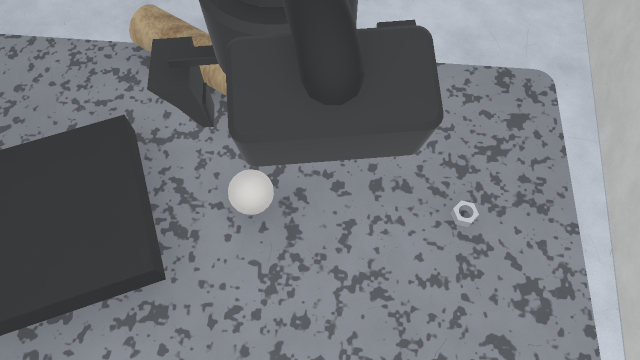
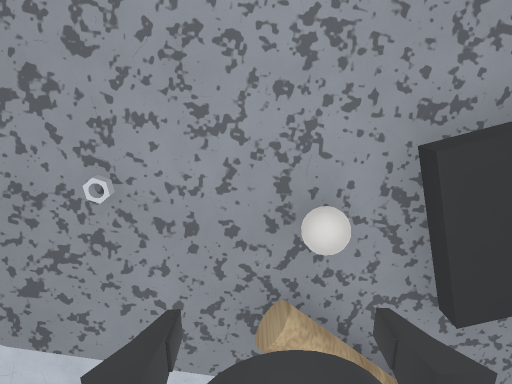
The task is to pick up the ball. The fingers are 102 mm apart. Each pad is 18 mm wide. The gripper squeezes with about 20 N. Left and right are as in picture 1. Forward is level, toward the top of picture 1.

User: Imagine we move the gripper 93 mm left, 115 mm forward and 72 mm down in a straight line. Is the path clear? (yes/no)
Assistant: no
